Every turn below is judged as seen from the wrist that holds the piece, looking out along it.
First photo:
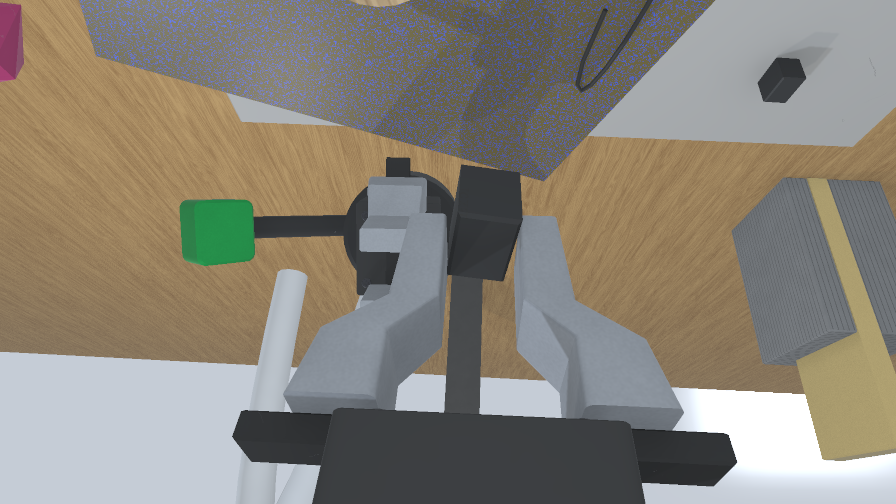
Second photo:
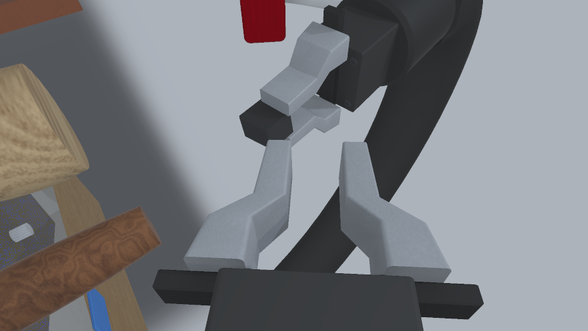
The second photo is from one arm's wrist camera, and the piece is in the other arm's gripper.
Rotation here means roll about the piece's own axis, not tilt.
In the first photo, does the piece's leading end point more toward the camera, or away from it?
away
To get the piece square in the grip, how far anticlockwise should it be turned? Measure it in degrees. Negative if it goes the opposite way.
8
